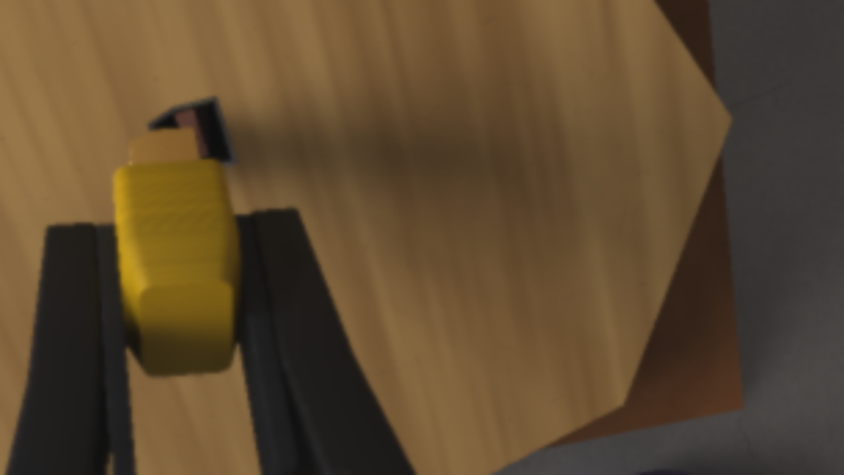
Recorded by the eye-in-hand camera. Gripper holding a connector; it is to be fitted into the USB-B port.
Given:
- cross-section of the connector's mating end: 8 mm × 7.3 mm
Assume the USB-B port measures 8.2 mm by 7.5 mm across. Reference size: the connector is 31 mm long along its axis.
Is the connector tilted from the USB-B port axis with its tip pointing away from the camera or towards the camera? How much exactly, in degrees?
0°
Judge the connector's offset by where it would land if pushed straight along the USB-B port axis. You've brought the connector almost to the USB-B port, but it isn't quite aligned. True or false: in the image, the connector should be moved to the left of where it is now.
False
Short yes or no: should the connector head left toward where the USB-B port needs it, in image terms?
No
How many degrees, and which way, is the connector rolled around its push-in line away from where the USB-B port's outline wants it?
15° clockwise.
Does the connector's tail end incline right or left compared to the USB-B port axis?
right
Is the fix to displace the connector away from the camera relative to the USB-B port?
No
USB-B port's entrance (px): (191, 138)
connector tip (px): (162, 158)
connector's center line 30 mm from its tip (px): (185, 323)
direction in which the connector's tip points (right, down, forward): [-0.11, -0.54, 0.83]
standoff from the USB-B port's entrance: 3 mm
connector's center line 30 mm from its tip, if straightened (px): (153, 324)
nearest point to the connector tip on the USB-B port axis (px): (191, 151)
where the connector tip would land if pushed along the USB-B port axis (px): (162, 146)
